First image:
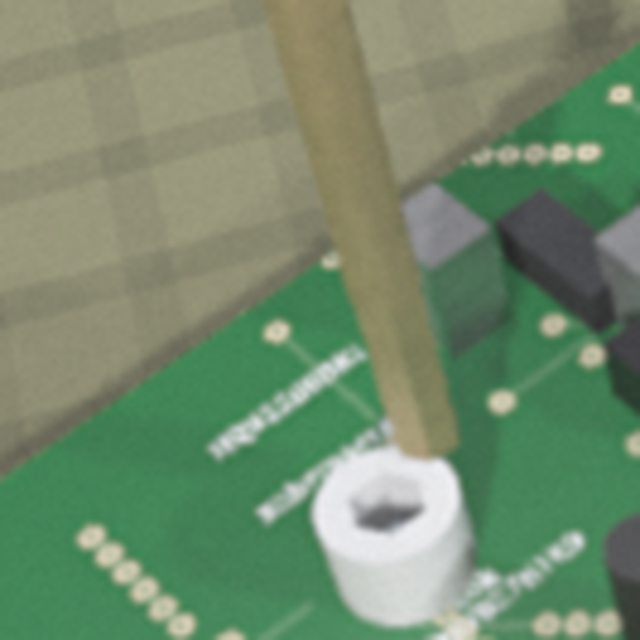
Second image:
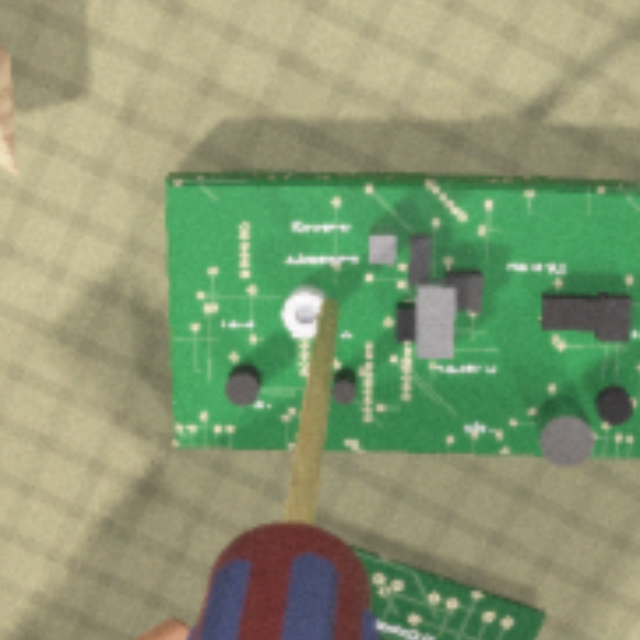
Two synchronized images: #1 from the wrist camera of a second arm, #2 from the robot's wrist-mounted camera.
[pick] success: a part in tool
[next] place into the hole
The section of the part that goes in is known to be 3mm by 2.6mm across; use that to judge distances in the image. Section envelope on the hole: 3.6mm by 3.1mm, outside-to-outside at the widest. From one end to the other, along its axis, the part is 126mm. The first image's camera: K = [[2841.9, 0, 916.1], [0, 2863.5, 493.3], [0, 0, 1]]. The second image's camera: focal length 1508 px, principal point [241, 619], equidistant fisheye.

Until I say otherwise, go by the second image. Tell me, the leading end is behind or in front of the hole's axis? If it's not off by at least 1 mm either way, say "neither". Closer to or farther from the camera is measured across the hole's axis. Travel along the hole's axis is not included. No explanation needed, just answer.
In front
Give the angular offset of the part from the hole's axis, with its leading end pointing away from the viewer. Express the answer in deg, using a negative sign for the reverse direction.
-1
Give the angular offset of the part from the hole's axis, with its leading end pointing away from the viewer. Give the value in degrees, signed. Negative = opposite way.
-1
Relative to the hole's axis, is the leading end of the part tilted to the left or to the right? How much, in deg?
0°
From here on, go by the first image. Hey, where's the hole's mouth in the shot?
[386, 503]
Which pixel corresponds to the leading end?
[427, 439]
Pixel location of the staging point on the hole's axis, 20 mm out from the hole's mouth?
[279, 173]
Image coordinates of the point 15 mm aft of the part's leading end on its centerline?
[361, 200]
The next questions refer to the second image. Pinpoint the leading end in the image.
[329, 306]
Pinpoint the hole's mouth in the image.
[305, 315]
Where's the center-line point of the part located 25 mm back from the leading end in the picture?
[321, 363]
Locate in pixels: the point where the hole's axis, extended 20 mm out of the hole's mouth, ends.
[296, 357]
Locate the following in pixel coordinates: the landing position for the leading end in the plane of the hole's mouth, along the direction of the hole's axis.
[329, 306]
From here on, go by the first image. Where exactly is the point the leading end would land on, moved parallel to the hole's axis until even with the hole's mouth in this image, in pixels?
[428, 442]
